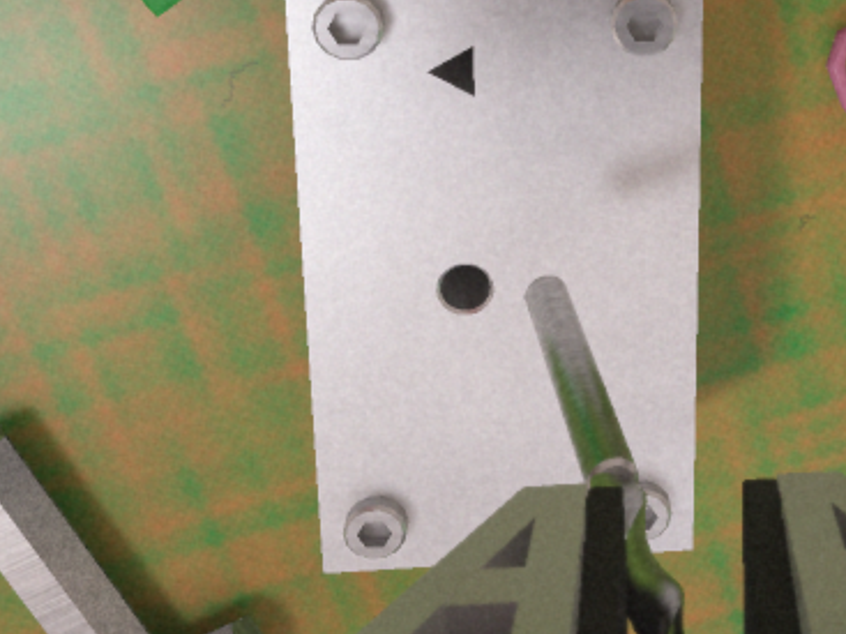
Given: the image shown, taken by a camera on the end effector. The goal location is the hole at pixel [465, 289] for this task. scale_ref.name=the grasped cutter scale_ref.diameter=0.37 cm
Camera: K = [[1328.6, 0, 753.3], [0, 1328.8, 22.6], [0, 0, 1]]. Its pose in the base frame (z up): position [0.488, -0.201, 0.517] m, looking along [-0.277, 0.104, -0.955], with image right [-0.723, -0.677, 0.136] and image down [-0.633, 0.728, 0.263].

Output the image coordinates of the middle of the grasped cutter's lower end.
(545, 292)

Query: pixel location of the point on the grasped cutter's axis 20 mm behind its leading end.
(594, 430)

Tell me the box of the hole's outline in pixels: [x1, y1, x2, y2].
[440, 266, 490, 311]

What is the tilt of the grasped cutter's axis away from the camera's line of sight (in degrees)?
32

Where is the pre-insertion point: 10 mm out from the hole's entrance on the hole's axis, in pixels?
(457, 340)

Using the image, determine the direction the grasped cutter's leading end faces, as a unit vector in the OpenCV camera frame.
[-0.32, -0.32, 0.89]

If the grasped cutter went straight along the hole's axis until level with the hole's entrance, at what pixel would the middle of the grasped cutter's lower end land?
(547, 225)

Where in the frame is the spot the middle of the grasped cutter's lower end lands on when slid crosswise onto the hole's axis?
(453, 363)

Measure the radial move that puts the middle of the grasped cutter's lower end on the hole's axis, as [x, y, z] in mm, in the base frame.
[1.7, 10.1, 0.0]

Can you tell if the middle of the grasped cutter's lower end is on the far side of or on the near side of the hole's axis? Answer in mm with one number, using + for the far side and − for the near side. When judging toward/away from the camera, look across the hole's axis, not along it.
-7.2

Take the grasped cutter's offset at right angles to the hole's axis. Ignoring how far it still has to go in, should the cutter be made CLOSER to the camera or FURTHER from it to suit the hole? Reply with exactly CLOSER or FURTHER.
FURTHER

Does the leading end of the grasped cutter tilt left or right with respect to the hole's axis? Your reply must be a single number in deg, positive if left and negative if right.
11

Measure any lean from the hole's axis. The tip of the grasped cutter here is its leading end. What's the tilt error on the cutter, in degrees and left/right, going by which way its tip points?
11° left

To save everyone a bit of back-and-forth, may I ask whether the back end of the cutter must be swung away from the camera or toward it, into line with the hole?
Toward

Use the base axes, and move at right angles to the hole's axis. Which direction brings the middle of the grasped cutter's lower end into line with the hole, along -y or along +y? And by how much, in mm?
10.1 mm +y

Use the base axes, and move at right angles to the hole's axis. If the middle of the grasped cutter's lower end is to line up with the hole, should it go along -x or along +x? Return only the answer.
+x
